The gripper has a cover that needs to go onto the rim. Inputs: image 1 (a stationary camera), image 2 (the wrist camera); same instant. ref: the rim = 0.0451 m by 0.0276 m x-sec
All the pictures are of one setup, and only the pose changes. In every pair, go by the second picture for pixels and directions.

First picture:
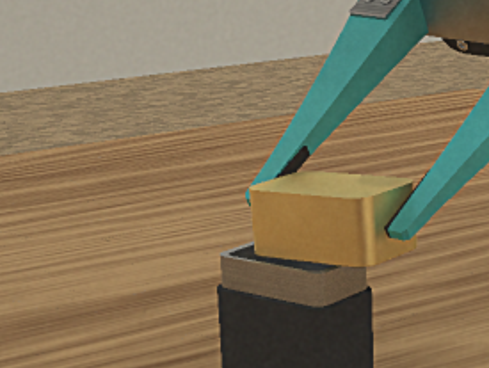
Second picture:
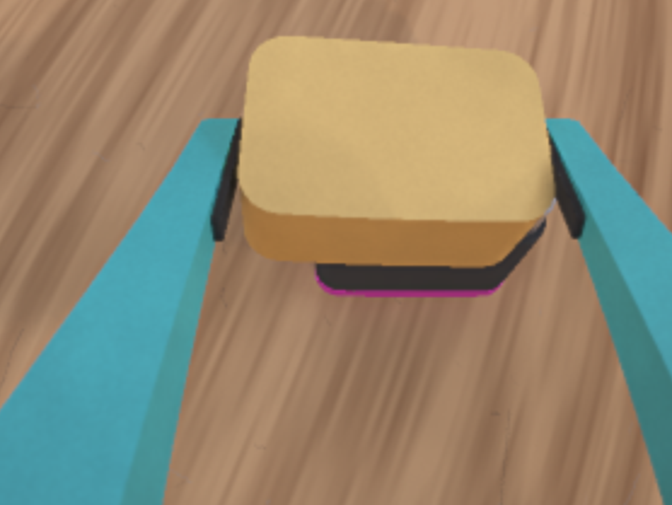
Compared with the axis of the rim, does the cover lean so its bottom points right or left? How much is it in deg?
3 degrees left

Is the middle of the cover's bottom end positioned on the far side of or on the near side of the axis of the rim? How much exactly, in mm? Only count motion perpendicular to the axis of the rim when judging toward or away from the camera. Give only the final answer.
10.9 mm to the near side

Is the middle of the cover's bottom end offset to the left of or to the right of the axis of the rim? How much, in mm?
9.5 mm left

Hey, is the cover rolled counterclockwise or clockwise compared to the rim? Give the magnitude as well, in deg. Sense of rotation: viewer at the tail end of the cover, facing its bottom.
0 degrees

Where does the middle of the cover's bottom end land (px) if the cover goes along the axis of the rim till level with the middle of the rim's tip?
[380, 186]

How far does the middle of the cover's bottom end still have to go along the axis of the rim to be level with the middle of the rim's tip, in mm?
1.5 mm

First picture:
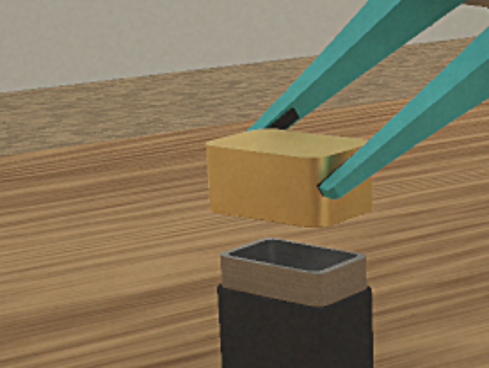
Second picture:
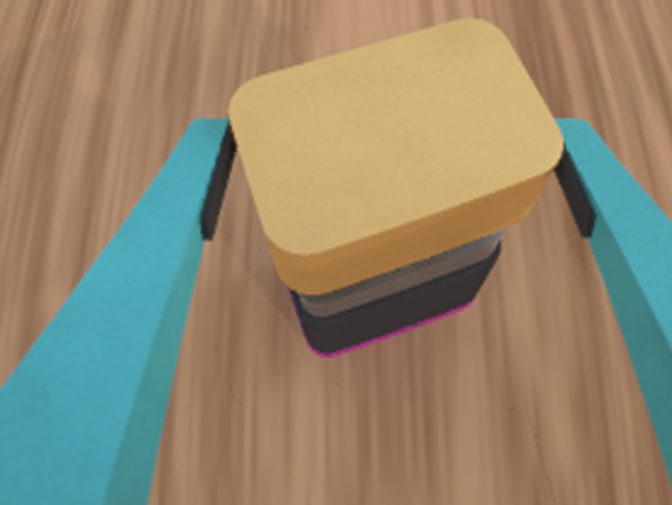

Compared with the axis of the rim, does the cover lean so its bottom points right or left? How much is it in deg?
0 degrees

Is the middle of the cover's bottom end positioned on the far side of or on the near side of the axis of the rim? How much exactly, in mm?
0.0 mm

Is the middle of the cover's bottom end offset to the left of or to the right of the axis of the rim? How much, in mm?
0.1 mm left

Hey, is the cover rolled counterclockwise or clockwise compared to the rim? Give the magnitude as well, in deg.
0 degrees

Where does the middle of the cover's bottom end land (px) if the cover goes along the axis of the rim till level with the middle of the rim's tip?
[386, 214]

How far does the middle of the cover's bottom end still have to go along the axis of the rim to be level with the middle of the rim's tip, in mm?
15.6 mm
